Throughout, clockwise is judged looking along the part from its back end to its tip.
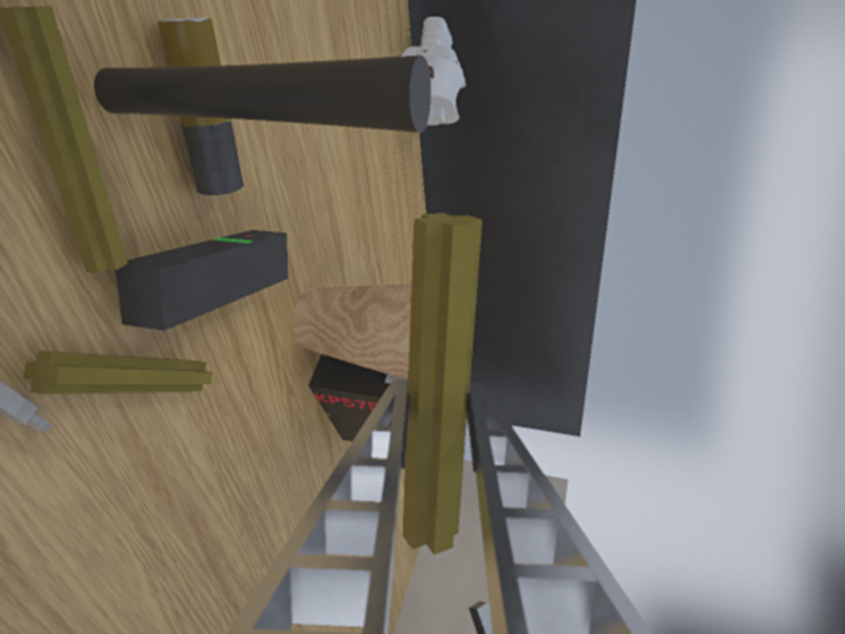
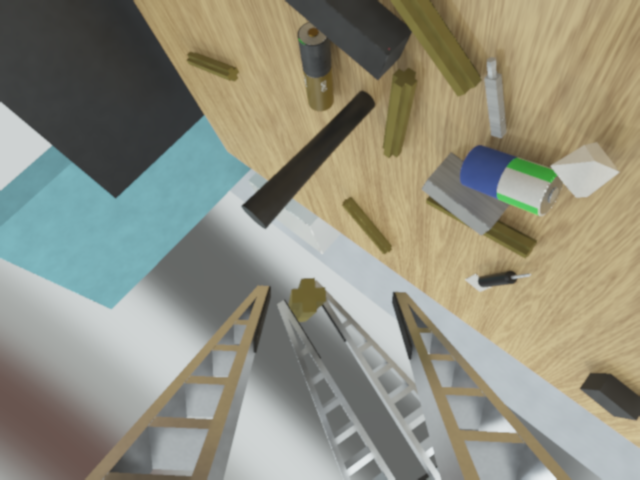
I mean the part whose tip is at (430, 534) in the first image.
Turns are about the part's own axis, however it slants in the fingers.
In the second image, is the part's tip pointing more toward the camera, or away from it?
Toward
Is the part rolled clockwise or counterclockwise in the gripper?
Counterclockwise
